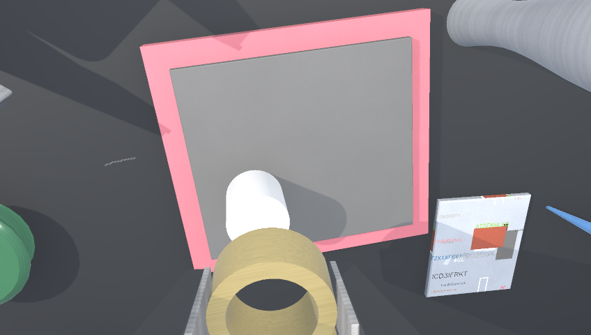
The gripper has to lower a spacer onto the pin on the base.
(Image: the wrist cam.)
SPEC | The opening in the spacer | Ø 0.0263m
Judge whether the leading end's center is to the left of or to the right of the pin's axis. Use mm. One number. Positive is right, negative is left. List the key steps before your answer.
Leading end at (271, 277), pin at (258, 224)
Gap along the axis ≈ 33.1 mm
Pushed straight on, it lands at (263, 226)
Its miss has a component of 4.7 px right
Scale that way ≈ 2.57 px/mm
Offset = 4.7 / 2.57 = 1.8 mm
So: 1.8

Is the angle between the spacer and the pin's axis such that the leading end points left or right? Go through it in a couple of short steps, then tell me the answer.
Leading end at (271, 277)
10 mm back along its center line: (271, 297)
If it were straight, that would be at (274, 297)
The difference has a component of 2.3 px left
At about 3.33 px/mm, that's 2.3 / 3.33 = 0.7 mm
Its tail end leans asin(0.7 / 10) = 4° that way, so its leading end points right
So: Right

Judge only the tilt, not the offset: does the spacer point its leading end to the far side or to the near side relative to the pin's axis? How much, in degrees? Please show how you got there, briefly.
If it were straight, the spacer would be seen about 37° from end-on
It's seen about 35° from end-on
Its tail end leans 37 - 35 = 2° to the near side, so its leading end points to the far side
So: Far side, 2°

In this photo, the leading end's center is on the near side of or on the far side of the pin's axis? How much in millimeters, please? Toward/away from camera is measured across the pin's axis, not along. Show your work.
Leading end at (271, 277), pin at (258, 224)
Gap along the axis ≈ 33.1 mm
Pushed straight on, it lands at (263, 226)
Its miss has a component of 3.0 px to the far side
Scale that way ≈ 2.24 px/mm
Offset = 3.0 / 2.24 = 1.3 mm
So: Far side, 1.3 mm

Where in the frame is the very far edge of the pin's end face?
(262, 250)

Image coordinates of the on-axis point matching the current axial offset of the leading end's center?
(264, 275)
